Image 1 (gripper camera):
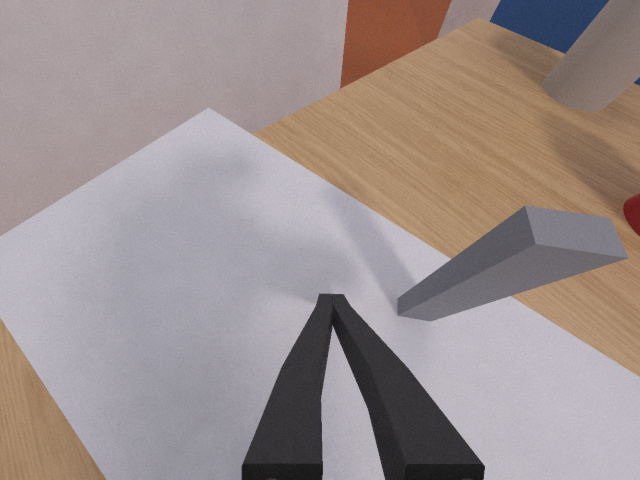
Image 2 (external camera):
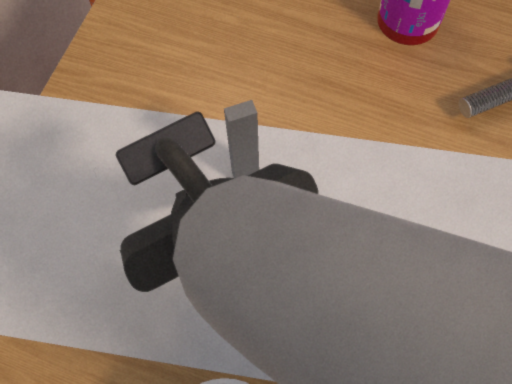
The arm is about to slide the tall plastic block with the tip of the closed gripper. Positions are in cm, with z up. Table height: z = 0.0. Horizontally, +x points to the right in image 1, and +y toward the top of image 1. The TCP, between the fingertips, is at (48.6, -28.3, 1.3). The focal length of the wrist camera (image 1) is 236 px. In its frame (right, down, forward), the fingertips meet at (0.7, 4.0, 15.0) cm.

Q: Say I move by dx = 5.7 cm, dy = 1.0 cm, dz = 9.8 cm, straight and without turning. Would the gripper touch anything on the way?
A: Yes.

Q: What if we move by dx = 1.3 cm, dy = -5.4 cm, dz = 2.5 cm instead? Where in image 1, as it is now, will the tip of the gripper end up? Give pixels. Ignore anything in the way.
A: (368, 416)
